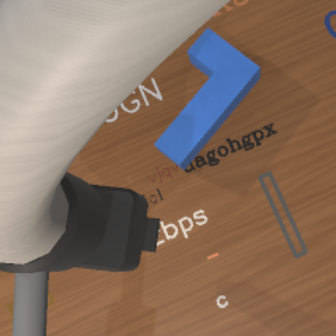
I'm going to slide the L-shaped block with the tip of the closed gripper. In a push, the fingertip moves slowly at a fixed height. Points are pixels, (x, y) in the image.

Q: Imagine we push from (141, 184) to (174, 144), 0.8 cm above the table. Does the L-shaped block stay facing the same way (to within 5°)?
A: Yes.
